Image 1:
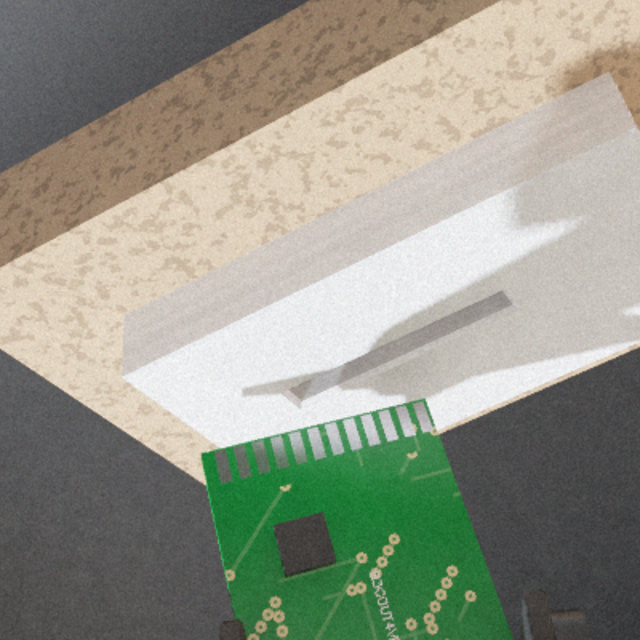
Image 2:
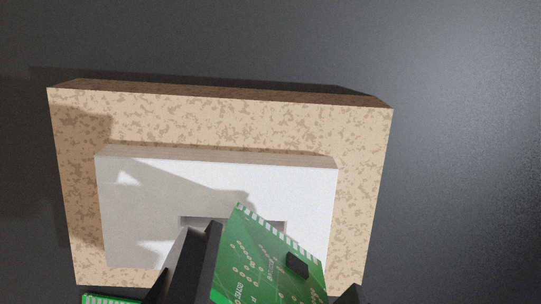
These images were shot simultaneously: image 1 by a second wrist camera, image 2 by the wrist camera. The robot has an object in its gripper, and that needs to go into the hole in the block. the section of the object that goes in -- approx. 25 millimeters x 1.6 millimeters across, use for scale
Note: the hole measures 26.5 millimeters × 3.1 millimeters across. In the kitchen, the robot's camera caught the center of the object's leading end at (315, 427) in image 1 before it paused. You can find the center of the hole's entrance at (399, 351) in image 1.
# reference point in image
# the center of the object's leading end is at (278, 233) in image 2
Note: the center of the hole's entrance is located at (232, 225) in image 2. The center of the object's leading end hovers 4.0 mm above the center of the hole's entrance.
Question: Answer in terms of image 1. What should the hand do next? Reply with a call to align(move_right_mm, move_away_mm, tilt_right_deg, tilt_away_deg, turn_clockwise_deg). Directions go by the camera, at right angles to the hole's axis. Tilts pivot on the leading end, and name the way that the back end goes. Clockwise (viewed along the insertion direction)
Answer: align(10.2, -5.4, -8, -8, -32)
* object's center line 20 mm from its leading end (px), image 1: (368, 610)
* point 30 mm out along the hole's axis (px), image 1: (453, 626)
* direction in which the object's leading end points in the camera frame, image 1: [-0.30, -0.74, 0.60]
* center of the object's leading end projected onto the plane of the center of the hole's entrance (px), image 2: (277, 224)
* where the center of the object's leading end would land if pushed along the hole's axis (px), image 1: (311, 396)
